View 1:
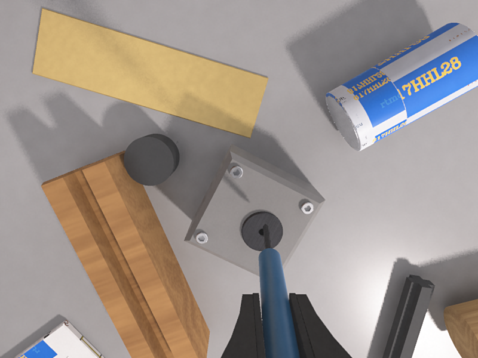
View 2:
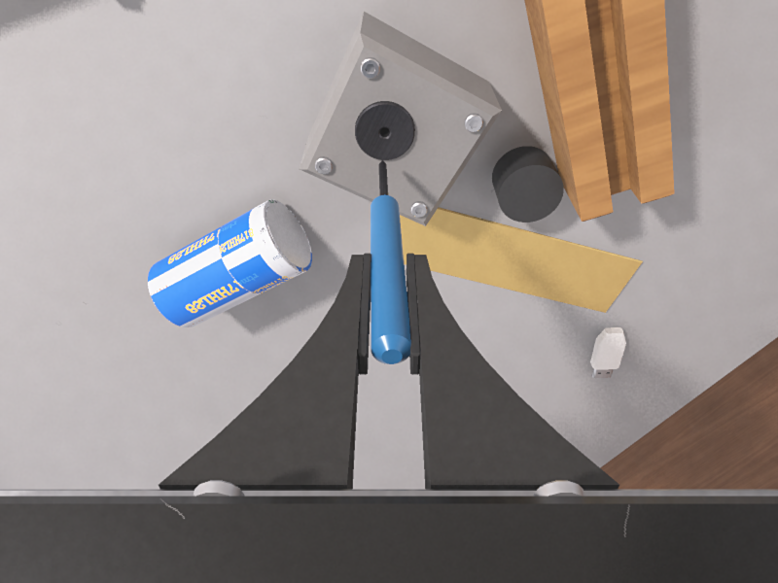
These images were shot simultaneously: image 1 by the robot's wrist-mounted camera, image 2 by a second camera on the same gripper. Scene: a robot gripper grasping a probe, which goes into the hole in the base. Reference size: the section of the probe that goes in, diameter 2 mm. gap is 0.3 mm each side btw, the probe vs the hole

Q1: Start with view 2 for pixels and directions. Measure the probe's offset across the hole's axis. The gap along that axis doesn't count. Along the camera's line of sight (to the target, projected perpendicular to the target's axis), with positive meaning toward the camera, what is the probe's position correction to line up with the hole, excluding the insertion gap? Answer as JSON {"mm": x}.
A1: {"mm": 5.4}
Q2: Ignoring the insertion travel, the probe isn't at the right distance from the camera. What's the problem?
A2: It's too far from the camera.
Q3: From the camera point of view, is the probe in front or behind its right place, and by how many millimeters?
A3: Behind, 5.4 mm
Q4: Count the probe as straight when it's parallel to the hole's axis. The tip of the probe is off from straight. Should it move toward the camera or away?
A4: toward
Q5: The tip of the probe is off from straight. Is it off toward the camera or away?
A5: away
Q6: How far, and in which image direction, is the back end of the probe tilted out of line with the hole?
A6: 2° to the right
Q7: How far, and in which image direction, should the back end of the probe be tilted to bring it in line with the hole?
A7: 2° to the left
